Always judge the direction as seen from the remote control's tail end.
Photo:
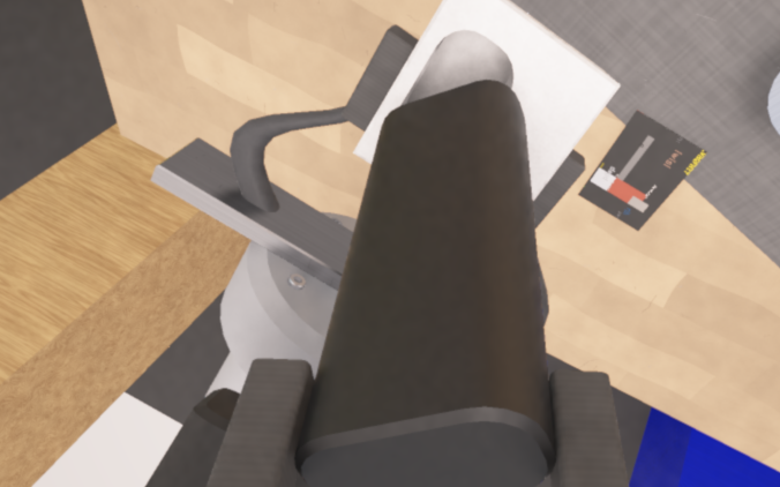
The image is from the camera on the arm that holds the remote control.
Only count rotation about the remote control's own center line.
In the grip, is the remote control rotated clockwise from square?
no
